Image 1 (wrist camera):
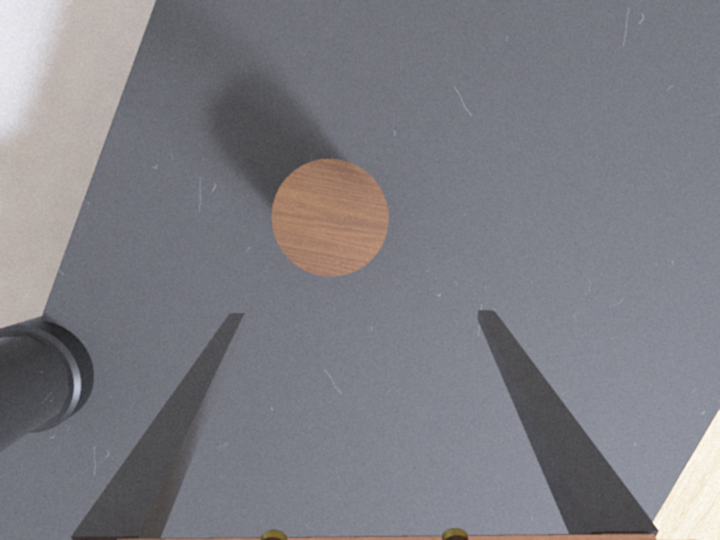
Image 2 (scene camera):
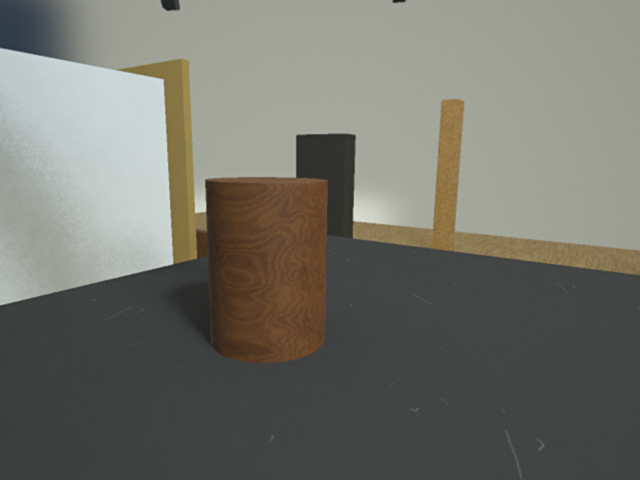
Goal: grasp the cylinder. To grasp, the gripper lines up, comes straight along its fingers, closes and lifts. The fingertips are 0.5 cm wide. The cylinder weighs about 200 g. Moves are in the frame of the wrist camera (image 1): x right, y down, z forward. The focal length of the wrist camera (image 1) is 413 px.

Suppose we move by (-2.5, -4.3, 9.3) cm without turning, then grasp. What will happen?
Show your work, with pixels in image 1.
Open fingertips: (246, 231) and (395, 230)
Their height above the table: 7.2 cm
Way in: clear.
The fingers overlap it by 2.4 cm from their tips.
Width at the pads: 6.5 cm
Once gripped, the pads press on it about 10° from head-on.
Weight: about 200 g
Center of mass: (335, 218)
The pads can hold that.
Answer: It's held firmly, and lifts cleanly.
